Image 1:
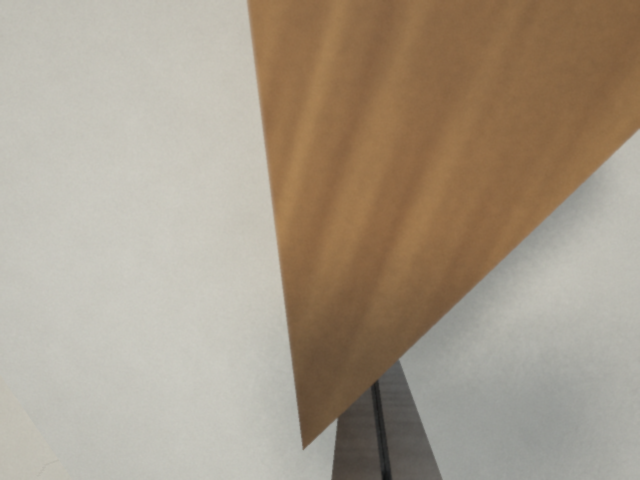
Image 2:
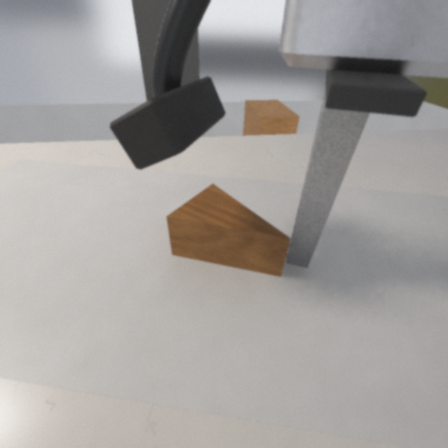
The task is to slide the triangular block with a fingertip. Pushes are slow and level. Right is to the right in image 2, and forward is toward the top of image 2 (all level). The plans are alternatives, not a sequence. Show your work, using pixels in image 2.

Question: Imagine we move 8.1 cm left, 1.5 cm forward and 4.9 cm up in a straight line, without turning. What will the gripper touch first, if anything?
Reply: Path of the gripper's tip: (296, 261) to (177, 187)
Height above the table: 0.5 cm to 5.4 cm
After 0.9 cm, a finger hits the triangular block at (280, 231).
Answer: The triangular block

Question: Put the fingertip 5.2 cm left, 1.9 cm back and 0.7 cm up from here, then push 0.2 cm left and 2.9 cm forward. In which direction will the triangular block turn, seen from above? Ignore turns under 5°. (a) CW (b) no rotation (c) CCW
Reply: Center of mass: (220, 230)
Path: (223, 275) to (220, 243)
The line of the push goes through the center of mass.
That leaves almost no lever to turn it.
Answer: b
